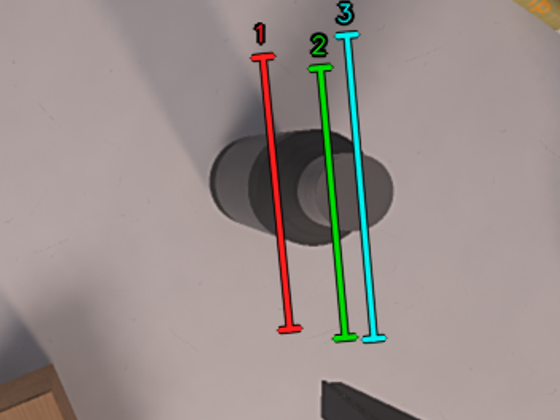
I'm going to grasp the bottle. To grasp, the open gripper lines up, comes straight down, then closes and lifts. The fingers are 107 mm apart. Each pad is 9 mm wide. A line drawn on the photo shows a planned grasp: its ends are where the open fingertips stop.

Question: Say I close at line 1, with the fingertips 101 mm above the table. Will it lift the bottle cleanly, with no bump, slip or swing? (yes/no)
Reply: no
